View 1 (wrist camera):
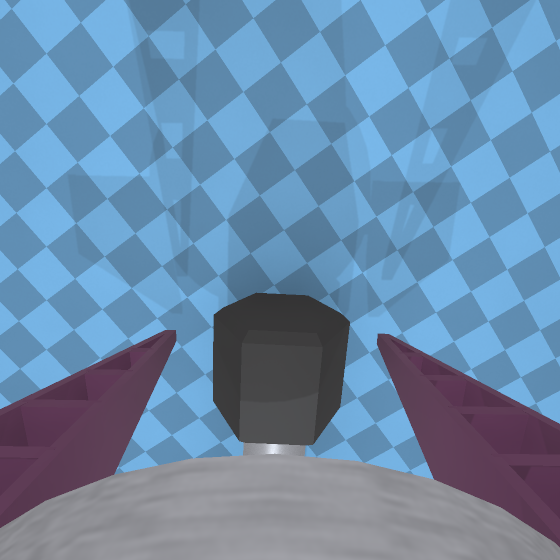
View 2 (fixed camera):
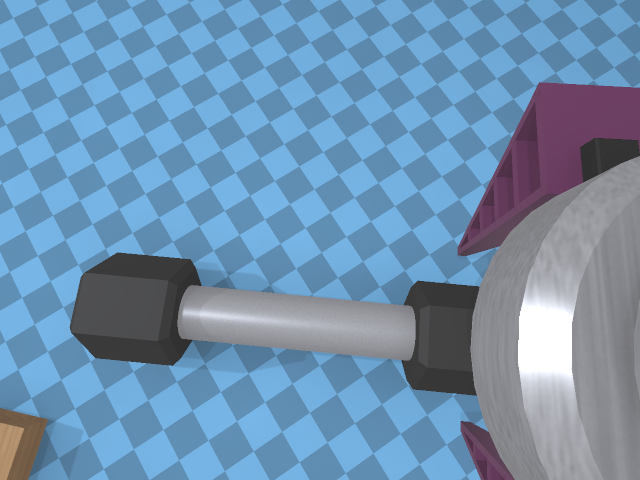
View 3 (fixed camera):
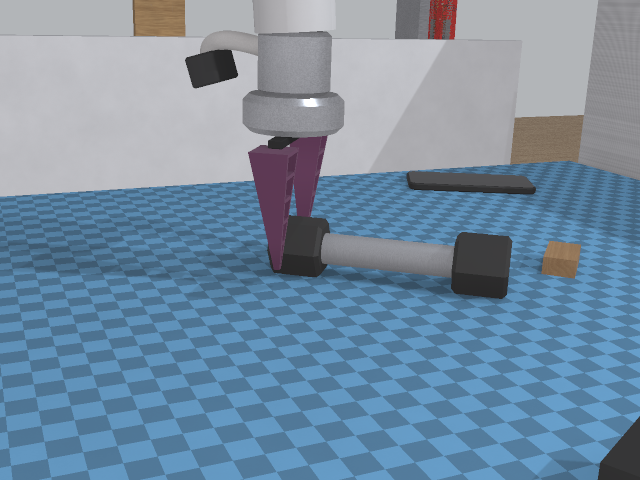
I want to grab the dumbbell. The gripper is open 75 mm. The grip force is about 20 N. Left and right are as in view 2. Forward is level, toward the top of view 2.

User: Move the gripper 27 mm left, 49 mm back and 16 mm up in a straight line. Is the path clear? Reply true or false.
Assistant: false
